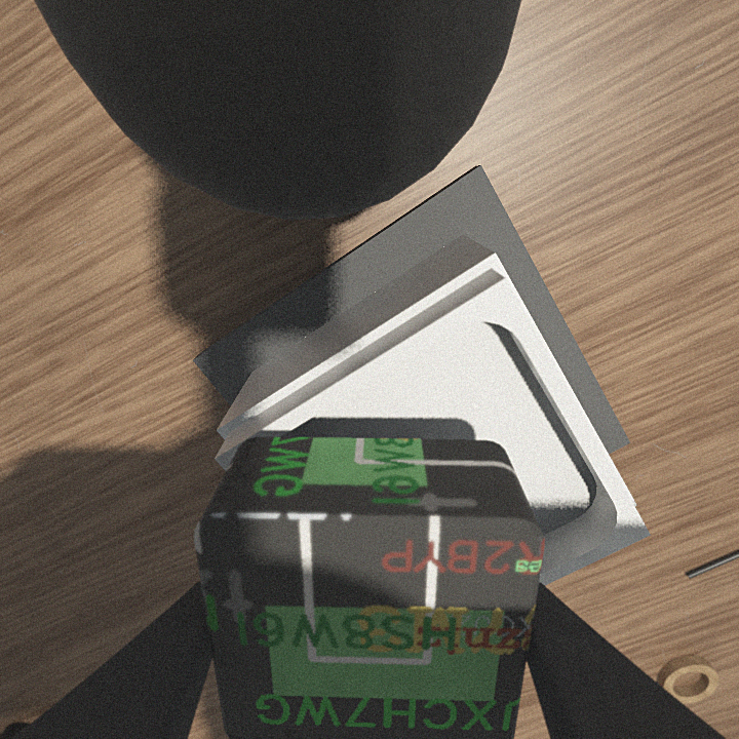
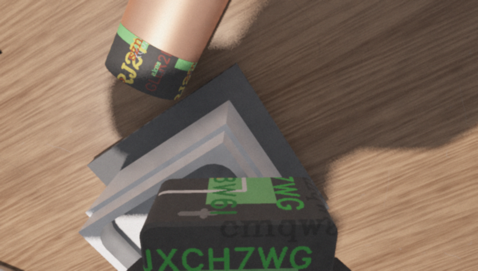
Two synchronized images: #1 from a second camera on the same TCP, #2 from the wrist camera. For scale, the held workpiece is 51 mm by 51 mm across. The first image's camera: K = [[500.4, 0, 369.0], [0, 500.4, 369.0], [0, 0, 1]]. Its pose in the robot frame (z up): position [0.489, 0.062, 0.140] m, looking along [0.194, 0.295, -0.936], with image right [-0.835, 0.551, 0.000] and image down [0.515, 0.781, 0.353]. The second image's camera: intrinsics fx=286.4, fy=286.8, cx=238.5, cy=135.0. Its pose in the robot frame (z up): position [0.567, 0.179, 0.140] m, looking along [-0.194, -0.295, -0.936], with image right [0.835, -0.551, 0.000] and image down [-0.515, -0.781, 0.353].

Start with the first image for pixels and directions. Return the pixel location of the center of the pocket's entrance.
(439, 498)
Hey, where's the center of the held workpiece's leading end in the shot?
(371, 546)
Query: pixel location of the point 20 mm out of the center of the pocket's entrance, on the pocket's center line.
(455, 569)
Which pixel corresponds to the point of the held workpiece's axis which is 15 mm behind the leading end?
(369, 605)
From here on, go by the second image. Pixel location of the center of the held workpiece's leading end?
(237, 240)
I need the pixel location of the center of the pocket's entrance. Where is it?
(201, 251)
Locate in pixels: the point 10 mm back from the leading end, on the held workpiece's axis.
(238, 261)
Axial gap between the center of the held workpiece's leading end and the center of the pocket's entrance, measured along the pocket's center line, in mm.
3.9 mm
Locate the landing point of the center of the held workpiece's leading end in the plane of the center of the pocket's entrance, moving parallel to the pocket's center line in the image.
(237, 232)
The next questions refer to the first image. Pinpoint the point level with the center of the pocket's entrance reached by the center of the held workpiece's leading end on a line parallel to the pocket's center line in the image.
(371, 534)
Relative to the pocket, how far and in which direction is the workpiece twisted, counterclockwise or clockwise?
It's twisted 33° clockwise.
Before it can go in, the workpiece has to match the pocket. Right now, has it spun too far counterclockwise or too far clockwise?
clockwise
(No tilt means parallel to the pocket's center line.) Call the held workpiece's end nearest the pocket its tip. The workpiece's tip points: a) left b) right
b
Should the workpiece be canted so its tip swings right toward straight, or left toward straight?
Left
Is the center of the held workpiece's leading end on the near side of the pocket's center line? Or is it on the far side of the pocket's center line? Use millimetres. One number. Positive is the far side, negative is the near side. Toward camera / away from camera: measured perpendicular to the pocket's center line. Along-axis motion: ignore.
7.3
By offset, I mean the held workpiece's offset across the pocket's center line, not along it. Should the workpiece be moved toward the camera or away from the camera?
toward the camera
